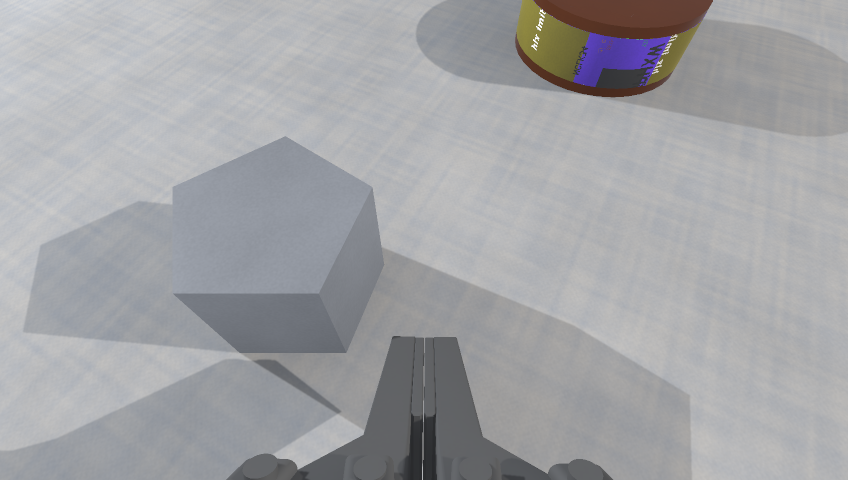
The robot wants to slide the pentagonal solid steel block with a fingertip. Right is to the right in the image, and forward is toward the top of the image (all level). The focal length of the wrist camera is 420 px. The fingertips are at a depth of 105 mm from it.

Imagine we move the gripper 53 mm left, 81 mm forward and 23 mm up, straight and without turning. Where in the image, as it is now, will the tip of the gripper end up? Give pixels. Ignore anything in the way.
(254, 85)

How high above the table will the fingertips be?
51 mm

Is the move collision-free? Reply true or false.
false
